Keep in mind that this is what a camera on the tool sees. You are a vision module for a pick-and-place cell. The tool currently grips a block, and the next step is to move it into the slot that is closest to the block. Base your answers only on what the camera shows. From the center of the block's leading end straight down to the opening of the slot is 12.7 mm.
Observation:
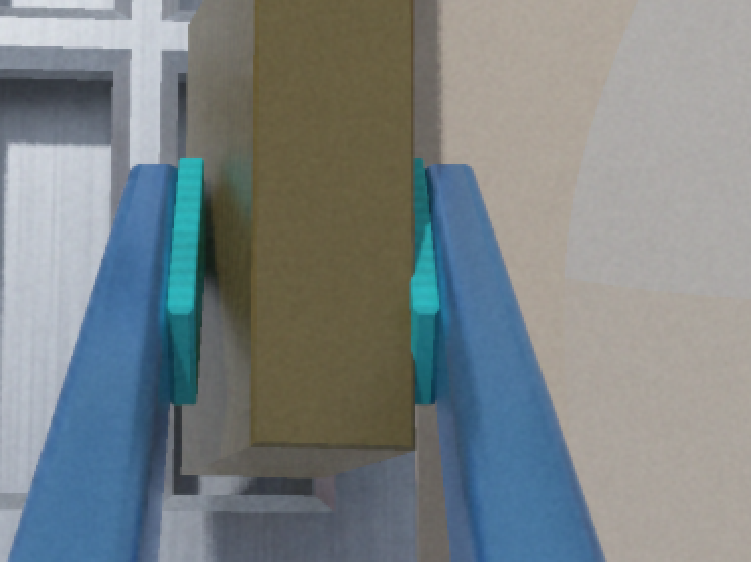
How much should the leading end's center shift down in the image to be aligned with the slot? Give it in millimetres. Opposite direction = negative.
0.0

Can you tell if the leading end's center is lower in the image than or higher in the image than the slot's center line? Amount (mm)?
0.0 mm

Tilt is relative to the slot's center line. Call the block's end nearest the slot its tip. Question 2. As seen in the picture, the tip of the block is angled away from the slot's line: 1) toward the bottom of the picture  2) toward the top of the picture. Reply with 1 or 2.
2

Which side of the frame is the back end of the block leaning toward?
Right
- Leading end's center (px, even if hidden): [254, 249]
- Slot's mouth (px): [246, 276]
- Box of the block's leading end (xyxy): [184, 30, 319, 474]
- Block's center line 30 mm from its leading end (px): [324, 188]
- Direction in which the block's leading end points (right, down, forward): [-0.23, 0.17, 0.96]
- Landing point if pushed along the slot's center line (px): [247, 275]
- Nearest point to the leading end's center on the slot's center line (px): [252, 250]
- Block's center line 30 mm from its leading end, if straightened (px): [273, 173]
